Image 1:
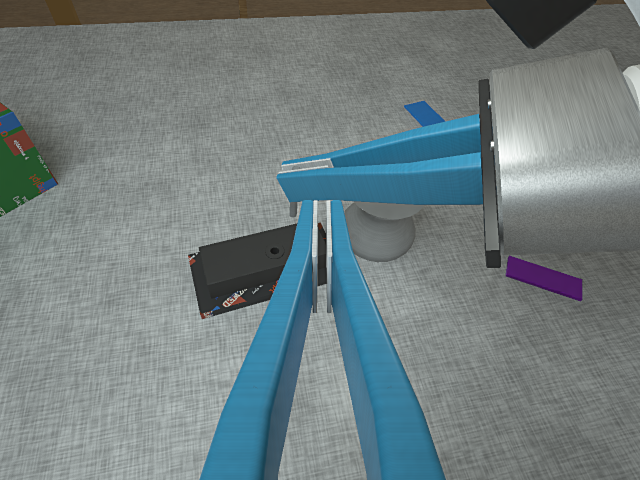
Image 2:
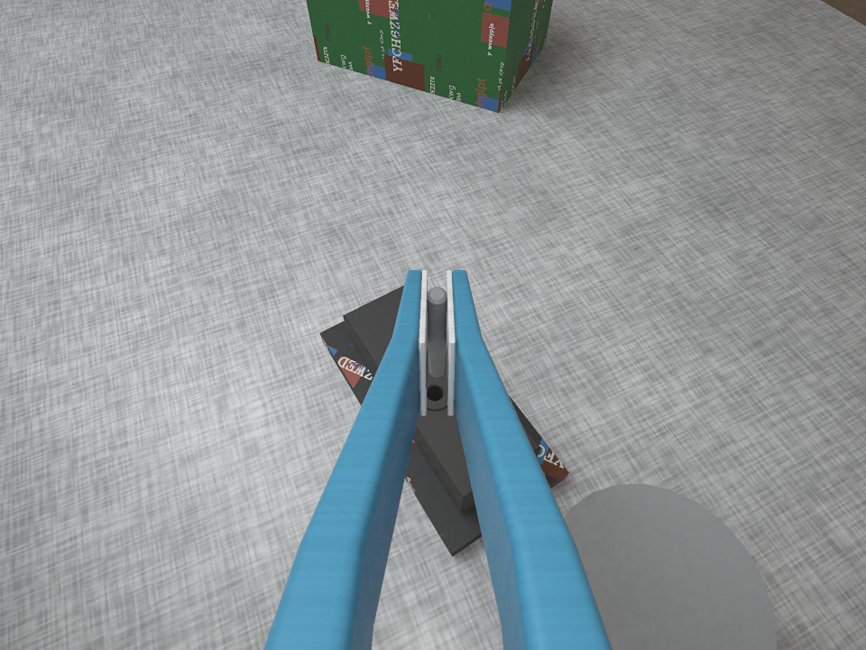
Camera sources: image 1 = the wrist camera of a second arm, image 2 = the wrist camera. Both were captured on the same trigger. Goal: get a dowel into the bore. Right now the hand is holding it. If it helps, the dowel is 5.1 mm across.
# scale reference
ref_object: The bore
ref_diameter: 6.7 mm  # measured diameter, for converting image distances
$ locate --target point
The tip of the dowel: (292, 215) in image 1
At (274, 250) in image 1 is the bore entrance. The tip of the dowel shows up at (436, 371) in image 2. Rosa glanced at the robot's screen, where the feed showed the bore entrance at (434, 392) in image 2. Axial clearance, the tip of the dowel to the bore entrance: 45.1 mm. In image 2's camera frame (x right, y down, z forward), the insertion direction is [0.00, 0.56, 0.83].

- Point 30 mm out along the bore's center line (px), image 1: (273, 225)
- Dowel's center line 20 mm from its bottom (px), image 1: (294, 195)
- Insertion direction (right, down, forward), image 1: [-0.06, 0.61, 0.79]
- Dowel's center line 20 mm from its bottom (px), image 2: (437, 341)
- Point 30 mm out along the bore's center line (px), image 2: (434, 355)
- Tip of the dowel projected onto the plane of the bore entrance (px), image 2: (436, 426)
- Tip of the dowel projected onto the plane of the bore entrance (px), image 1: (292, 253)
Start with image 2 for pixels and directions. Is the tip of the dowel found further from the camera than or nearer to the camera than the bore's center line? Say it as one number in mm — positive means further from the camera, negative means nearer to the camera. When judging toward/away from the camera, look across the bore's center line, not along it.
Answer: -14.4
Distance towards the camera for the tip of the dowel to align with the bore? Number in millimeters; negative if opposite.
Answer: -14.4
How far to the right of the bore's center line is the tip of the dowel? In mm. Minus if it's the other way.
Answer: 0.7
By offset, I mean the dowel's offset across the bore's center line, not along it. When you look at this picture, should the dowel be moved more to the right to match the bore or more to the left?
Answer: left
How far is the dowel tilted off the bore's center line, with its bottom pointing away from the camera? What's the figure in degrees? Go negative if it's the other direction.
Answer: 3
